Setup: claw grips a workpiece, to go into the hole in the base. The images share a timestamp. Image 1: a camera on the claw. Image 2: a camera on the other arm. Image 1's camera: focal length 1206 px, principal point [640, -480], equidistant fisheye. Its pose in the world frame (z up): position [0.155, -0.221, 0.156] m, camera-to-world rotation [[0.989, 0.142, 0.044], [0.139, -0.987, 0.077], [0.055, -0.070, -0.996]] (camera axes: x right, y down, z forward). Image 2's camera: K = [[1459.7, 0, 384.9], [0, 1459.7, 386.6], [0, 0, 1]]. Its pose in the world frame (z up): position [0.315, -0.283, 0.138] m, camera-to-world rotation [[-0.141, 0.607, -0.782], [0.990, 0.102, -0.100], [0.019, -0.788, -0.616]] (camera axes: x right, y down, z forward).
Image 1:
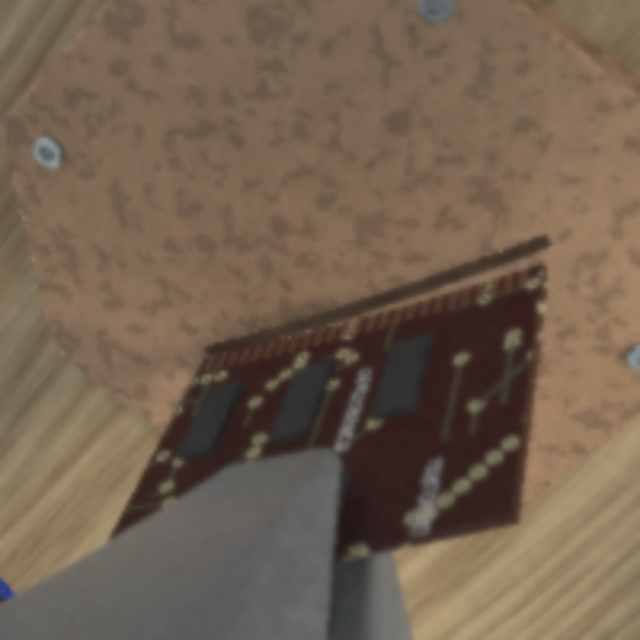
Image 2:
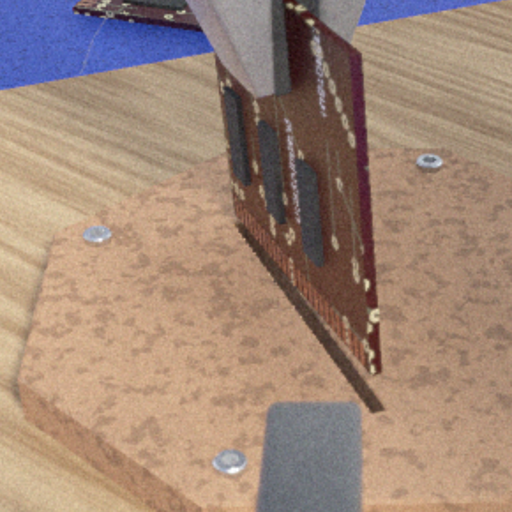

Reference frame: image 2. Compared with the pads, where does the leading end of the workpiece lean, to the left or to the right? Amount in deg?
0 deg
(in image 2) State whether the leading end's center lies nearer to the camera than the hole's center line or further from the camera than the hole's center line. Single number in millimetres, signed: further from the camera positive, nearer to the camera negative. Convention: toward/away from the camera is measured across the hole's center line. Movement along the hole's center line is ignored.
-0.1
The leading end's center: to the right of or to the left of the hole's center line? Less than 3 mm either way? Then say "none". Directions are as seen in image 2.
none
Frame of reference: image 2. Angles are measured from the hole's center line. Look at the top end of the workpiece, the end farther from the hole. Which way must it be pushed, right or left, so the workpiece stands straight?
Right
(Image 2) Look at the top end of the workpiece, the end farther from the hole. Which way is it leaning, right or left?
Left
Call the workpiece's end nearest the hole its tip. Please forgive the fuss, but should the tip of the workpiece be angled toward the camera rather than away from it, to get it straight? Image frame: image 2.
No
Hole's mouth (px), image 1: [369, 305]
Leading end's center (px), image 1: [366, 321]
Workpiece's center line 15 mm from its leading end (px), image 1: [342, 391]
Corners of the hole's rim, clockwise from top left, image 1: [203, 348], [544, 235], [551, 247], [211, 359]
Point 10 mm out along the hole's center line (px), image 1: [358, 345]
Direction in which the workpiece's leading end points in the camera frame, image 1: [0.00, 0.00, 1.00]
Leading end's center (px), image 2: [301, 287]
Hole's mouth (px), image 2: [303, 307]
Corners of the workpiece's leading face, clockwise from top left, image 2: [235, 216], [245, 214], [380, 371], [369, 374]
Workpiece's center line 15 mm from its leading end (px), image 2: [292, 195]
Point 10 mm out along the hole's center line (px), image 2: [302, 250]
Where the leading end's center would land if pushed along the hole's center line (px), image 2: [302, 308]
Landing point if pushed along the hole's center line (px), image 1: [370, 306]
